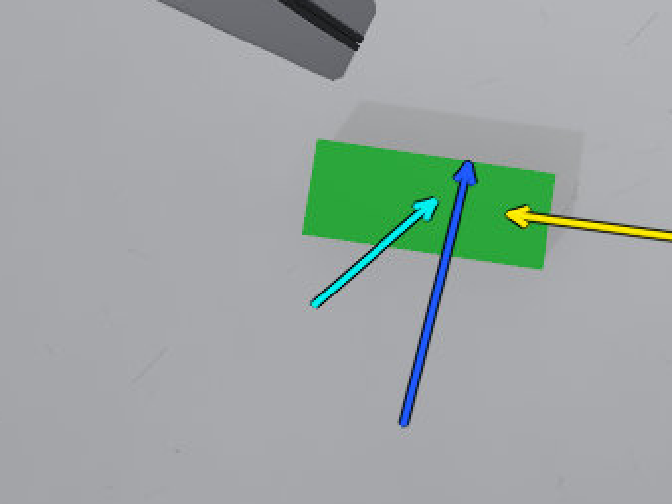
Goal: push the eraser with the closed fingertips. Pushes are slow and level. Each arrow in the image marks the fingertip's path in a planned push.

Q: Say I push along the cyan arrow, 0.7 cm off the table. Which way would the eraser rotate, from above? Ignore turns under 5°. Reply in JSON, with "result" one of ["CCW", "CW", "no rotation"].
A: {"result": "CW"}
